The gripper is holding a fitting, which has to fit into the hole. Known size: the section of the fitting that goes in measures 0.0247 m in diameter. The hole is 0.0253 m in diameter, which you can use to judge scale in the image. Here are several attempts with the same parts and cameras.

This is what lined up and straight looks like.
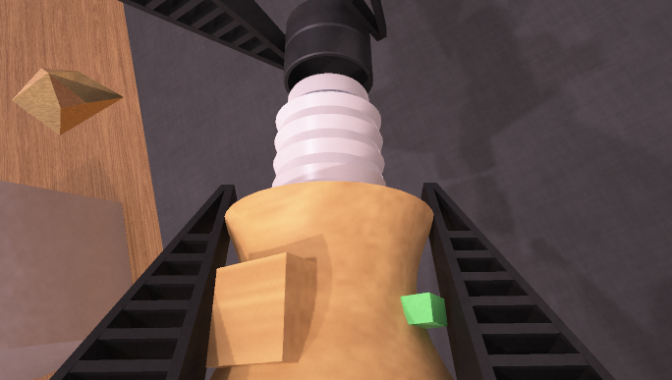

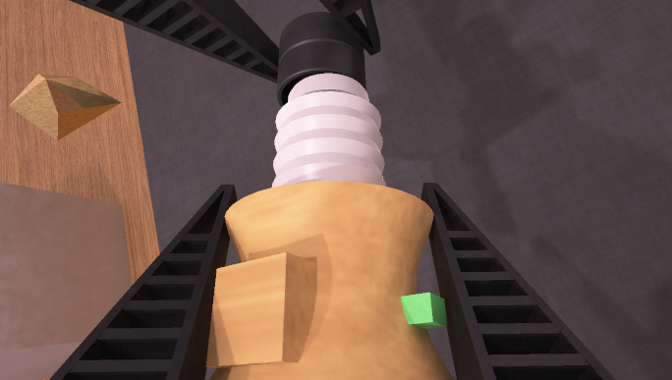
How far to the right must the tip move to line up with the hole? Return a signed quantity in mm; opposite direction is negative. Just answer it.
-2.1
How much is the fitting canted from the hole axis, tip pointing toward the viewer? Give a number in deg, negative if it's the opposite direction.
0
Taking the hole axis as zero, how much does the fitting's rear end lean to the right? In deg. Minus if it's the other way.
0
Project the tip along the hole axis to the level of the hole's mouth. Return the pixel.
(328, 95)
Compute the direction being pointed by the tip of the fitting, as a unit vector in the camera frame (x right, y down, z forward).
[-0.01, -0.89, 0.46]

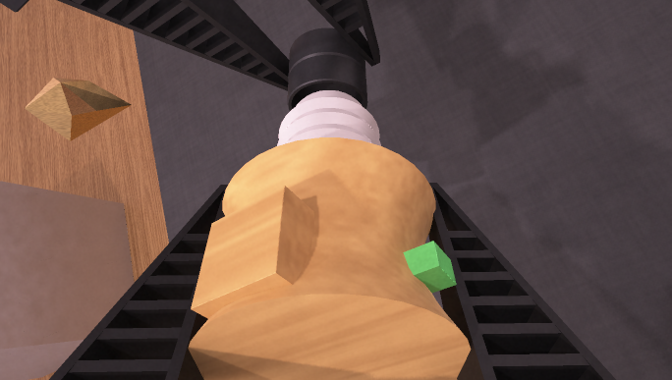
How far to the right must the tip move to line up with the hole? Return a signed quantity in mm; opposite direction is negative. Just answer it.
-0.5
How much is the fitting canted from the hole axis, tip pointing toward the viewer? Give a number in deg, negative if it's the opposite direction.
-19
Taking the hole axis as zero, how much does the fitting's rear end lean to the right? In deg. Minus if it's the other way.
0
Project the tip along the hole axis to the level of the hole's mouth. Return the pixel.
(328, 94)
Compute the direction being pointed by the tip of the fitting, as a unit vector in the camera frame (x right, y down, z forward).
[-0.01, -0.69, 0.72]

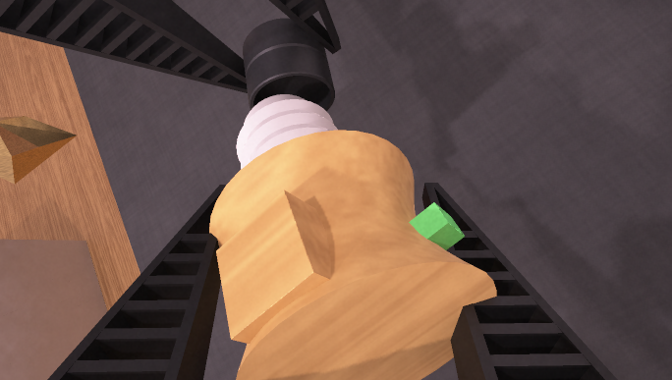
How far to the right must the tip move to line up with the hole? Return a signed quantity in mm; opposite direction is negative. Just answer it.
+5.3
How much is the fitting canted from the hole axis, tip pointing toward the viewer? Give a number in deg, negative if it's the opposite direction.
-19
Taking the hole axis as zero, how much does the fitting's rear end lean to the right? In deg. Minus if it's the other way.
+8
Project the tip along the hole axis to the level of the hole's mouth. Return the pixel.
(278, 111)
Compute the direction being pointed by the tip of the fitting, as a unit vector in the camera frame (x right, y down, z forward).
[-0.32, -0.64, 0.70]

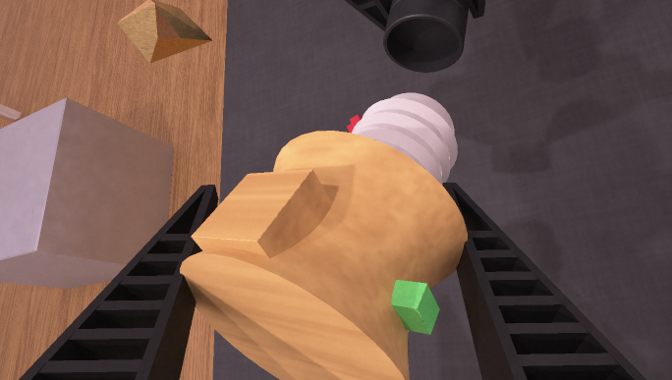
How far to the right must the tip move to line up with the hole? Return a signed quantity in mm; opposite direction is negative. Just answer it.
-2.9
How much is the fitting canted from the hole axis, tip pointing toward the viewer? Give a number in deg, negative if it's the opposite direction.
-17
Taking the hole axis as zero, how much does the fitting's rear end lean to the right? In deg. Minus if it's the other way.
-14
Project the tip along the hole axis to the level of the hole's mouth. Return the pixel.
(430, 48)
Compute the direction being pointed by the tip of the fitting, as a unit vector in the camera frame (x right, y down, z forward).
[0.46, -0.64, 0.62]

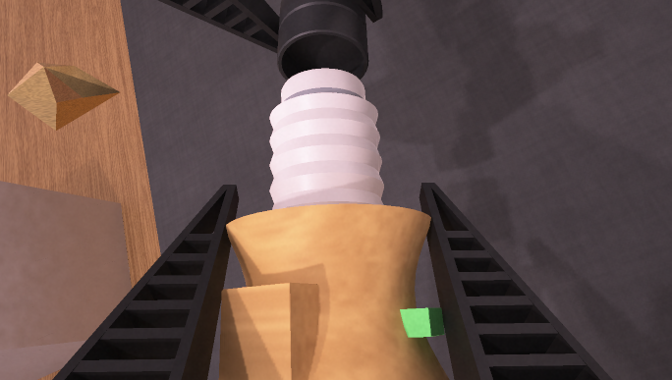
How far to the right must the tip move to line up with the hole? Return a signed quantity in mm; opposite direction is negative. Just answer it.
0.0
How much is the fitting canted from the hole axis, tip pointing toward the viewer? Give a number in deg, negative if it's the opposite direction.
+10
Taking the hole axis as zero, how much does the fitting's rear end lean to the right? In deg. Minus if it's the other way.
+2
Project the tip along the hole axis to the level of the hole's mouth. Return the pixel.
(322, 65)
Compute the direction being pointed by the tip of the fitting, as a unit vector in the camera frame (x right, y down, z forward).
[-0.04, -0.95, 0.31]

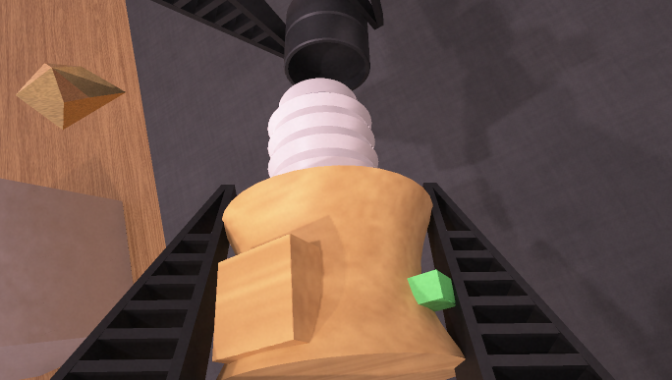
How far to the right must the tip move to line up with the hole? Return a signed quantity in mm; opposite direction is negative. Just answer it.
+2.9
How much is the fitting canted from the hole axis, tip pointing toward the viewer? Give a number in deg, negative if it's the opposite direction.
-6
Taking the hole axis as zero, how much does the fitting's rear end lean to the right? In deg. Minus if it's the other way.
+4
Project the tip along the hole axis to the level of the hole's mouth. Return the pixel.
(318, 73)
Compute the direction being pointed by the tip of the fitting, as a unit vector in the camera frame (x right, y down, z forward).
[-0.09, -0.83, 0.55]

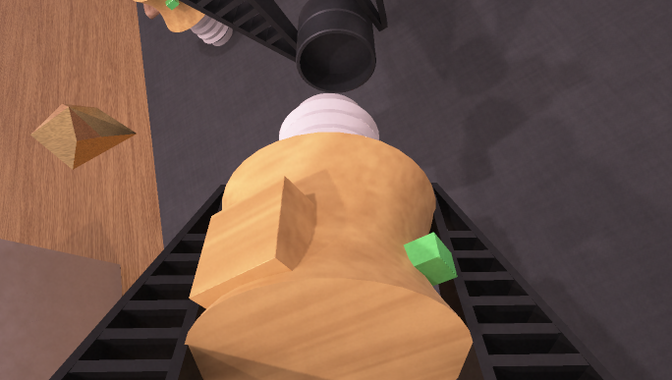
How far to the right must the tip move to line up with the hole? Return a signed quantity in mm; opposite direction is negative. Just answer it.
+2.6
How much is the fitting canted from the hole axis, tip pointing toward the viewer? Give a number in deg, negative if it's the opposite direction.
-12
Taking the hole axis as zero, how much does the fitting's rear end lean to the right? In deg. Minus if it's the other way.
0
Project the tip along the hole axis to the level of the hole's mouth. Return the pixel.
(328, 77)
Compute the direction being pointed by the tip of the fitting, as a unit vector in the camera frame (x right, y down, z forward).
[-0.01, -0.66, 0.75]
